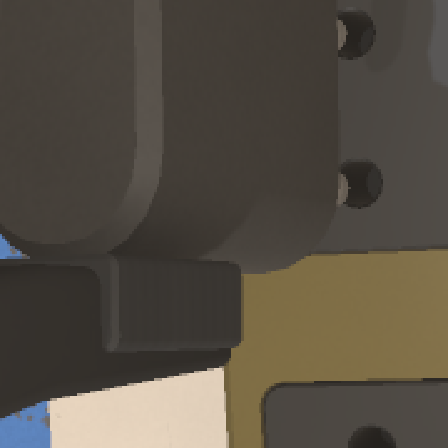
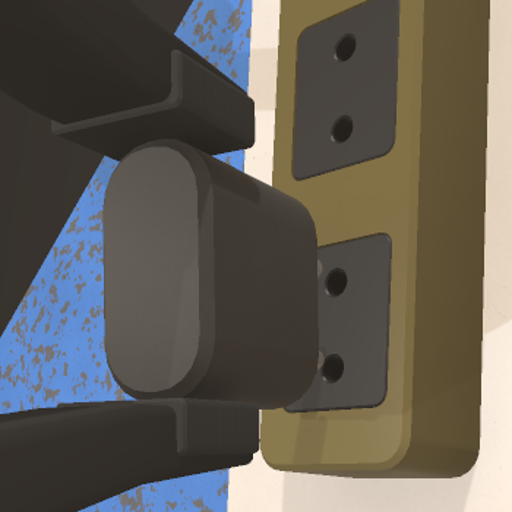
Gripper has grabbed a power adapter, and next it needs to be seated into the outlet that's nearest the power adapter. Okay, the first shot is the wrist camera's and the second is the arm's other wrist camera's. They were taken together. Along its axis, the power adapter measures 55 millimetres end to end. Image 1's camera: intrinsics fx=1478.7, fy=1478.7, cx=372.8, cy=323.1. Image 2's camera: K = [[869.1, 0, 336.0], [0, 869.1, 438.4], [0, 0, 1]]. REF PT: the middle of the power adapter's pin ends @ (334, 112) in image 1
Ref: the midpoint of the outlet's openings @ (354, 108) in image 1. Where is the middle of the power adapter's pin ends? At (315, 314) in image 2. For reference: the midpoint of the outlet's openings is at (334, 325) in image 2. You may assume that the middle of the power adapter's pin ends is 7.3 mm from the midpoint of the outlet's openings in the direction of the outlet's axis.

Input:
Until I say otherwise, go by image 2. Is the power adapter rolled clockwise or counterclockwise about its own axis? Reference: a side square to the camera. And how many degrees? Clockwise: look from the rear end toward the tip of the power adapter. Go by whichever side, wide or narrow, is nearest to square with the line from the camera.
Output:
18° counterclockwise
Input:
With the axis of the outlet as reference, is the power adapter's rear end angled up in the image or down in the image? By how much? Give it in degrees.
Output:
1° down
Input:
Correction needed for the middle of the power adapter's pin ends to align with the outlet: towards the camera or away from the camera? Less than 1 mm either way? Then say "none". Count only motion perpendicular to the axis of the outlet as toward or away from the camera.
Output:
none
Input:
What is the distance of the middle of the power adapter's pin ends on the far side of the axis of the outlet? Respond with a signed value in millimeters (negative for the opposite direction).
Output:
-0.6
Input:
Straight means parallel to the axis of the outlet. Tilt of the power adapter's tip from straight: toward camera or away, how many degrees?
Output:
Away, 15°
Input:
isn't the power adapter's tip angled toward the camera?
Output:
no
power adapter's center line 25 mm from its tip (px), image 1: (226, 83)
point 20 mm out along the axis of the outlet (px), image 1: (313, 101)
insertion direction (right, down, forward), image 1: [0.22, -0.10, 0.97]
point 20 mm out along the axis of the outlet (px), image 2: (269, 305)
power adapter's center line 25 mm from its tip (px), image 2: (252, 297)
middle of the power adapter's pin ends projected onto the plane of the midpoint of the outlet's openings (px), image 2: (337, 321)
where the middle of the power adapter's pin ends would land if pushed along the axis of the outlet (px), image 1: (348, 114)
